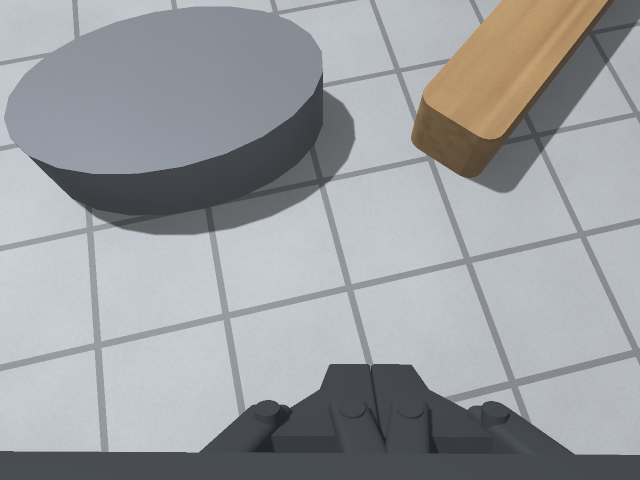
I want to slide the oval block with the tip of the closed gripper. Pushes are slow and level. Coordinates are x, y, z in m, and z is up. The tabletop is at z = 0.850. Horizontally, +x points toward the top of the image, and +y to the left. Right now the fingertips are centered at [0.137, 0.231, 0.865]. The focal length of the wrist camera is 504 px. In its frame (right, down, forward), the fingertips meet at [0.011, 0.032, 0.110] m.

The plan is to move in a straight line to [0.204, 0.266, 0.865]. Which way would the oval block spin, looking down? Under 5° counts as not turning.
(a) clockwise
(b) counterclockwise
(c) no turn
b

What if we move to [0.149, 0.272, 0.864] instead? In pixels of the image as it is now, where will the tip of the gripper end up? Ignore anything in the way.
[188, 333]

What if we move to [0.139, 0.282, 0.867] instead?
[136, 373]

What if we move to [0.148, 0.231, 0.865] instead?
[368, 334]

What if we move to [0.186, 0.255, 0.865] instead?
[267, 187]
